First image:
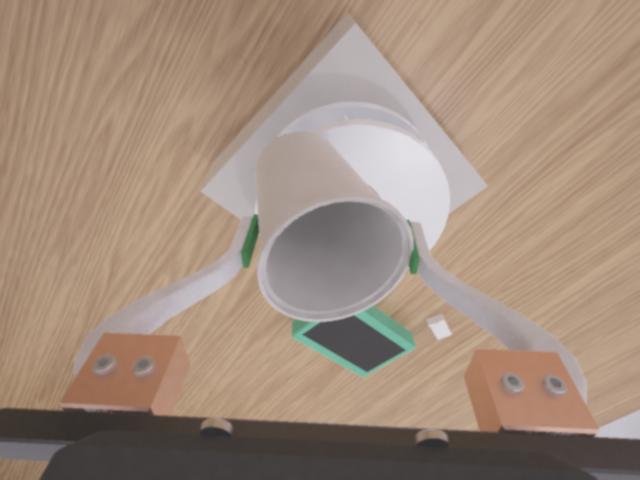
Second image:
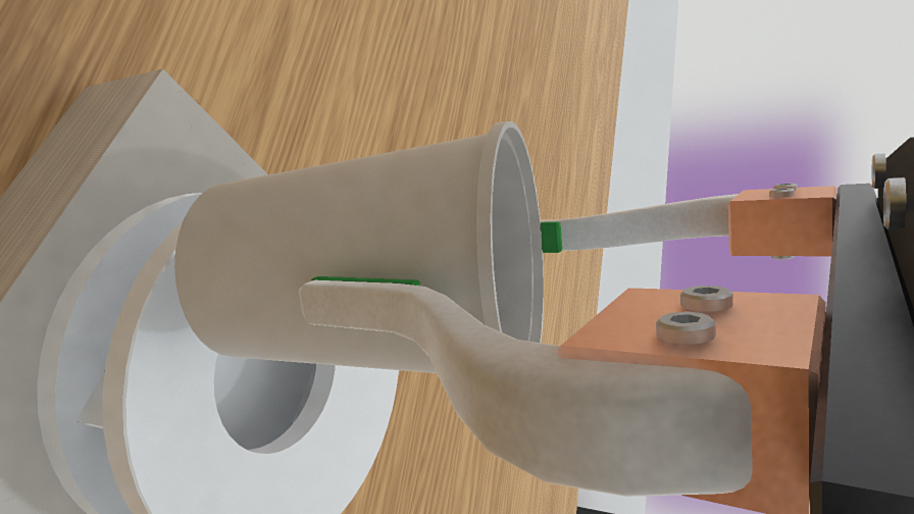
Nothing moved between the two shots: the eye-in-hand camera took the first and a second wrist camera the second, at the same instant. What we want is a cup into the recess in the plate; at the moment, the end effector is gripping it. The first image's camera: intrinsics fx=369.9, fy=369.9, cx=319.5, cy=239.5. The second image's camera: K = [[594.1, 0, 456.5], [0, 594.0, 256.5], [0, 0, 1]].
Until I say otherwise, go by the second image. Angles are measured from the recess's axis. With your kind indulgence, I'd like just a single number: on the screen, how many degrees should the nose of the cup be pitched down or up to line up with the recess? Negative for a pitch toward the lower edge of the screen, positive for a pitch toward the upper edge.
+4.4°

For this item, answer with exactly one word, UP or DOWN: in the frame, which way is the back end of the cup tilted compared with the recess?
UP

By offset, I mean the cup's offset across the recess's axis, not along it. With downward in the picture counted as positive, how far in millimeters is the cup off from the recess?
-21.2 mm

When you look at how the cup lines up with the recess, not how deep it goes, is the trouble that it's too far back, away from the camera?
No

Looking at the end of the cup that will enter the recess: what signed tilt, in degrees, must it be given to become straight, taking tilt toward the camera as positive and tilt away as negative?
-10.5°

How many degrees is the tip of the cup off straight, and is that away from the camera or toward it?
10.5°, toward the camera

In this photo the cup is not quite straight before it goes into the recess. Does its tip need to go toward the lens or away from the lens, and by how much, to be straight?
Away from the lens, 10.5°
